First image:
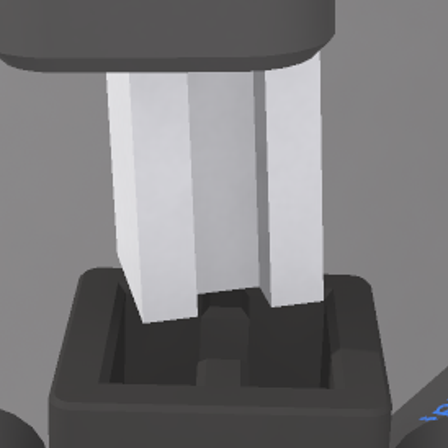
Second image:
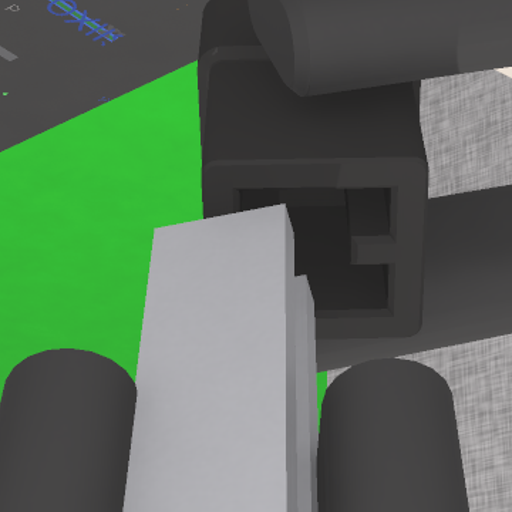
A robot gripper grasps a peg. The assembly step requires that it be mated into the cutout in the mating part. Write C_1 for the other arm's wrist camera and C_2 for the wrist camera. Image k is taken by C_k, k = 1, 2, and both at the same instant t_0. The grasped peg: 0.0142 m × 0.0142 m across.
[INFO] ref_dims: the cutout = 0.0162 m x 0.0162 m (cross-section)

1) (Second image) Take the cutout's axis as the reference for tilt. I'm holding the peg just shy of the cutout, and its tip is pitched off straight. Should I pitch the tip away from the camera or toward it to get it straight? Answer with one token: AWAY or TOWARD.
AWAY

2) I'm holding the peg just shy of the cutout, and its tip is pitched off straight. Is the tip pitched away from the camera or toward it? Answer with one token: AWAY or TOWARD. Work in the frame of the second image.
TOWARD

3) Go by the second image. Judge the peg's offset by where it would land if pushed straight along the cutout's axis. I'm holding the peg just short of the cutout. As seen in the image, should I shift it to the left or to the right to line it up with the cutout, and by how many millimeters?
To the right, 8.7 mm

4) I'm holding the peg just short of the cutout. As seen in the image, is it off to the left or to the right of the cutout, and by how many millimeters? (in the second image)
To the left, 8.7 mm

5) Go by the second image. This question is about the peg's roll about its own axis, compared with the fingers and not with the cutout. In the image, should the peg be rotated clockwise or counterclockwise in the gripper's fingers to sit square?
clockwise

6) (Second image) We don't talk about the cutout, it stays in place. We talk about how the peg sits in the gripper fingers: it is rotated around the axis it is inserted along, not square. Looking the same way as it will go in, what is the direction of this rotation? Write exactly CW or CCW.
CCW

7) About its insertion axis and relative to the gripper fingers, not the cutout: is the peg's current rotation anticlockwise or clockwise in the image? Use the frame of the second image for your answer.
anticlockwise

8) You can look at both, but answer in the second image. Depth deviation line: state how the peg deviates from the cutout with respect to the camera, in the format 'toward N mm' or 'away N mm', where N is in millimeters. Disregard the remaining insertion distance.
away 0.9 mm

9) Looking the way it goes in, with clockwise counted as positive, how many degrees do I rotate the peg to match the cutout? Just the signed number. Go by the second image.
+12

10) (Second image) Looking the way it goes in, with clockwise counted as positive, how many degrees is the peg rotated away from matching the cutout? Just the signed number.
-12

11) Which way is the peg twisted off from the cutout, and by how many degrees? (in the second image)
Counterclockwise, 12°
